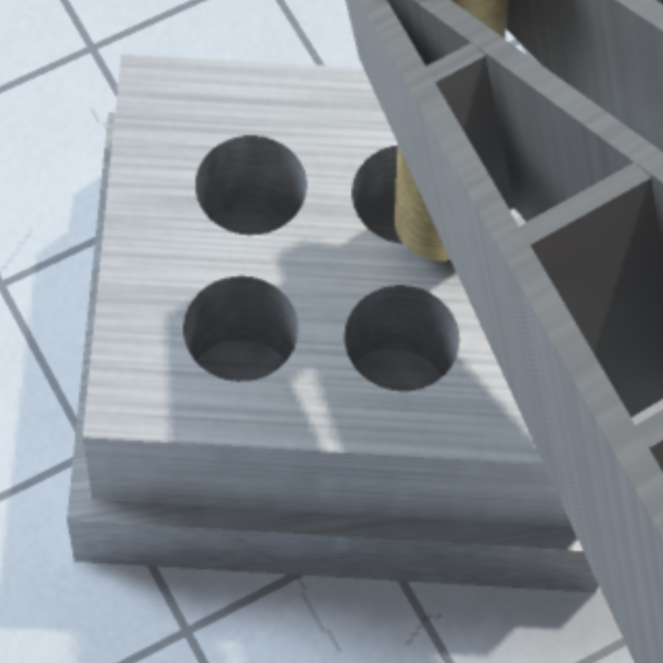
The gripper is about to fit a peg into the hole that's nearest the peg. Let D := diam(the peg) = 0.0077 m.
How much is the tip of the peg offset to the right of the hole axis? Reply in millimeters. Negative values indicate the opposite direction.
3.1
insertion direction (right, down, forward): [-0.02, 0.46, 0.89]
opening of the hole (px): (407, 193)
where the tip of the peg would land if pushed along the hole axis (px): (438, 233)
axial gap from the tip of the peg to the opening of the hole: 1.6 mm
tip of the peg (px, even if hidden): (439, 224)
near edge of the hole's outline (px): (400, 243)
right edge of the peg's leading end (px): (476, 229)
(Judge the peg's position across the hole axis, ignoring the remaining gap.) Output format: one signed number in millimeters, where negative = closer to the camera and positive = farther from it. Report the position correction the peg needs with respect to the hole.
3.3
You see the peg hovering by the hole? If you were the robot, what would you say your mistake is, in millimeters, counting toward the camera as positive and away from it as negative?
+3.3 mm
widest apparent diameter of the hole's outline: 113 px
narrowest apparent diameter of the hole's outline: 100 px
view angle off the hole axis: 27°
